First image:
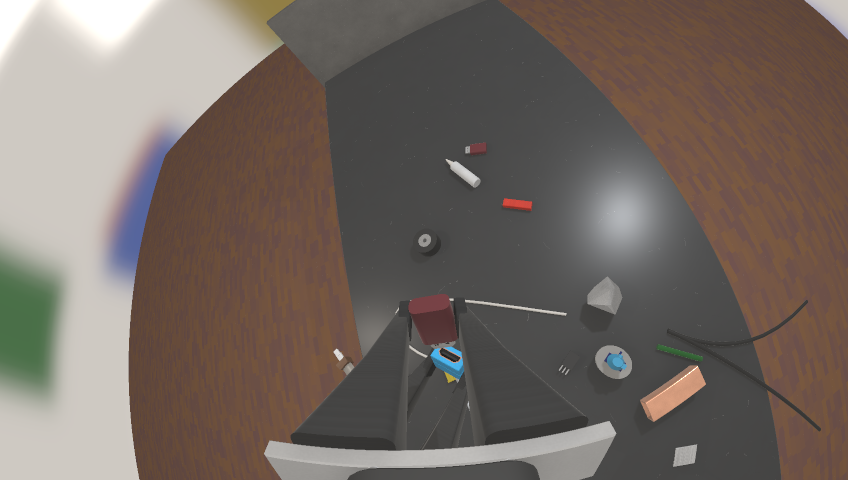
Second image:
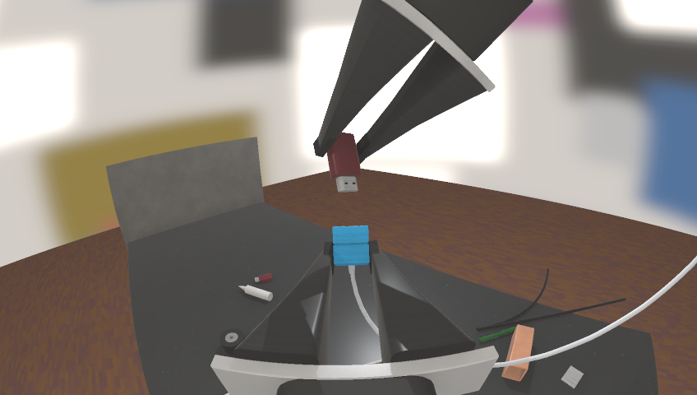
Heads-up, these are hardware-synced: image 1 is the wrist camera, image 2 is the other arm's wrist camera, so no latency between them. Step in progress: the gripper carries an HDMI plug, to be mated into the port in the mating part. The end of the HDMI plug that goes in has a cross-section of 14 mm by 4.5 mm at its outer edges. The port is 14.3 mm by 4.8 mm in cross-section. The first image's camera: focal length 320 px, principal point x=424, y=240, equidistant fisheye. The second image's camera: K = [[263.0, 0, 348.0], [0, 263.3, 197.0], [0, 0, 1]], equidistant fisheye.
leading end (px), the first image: x=443, y=344
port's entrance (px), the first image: x=449, y=355
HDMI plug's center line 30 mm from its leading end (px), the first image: x=432, y=313
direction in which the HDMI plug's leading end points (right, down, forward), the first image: [0.23, 0.76, 0.60]
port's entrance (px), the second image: x=350, y=226
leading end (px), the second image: x=349, y=191
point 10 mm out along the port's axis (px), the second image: x=349, y=209
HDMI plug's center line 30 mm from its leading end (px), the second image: x=341, y=146
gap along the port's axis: 22 mm
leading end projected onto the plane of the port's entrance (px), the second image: x=350, y=226
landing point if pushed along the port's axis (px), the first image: x=447, y=357
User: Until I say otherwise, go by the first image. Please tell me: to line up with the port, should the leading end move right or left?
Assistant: right
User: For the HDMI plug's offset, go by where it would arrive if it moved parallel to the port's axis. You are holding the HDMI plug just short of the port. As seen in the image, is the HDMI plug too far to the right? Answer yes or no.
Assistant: No
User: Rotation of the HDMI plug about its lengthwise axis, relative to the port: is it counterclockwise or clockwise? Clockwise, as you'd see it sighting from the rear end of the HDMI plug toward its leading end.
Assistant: counterclockwise
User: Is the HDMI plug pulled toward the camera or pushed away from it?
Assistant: pulled
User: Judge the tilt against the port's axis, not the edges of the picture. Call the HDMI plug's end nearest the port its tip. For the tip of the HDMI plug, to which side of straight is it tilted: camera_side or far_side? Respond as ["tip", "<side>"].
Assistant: ["tip", "camera_side"]
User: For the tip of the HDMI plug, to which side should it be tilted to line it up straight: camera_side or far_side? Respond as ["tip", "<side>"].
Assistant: ["tip", "far_side"]
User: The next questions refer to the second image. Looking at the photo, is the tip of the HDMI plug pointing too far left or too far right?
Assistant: It's pointing too far right.
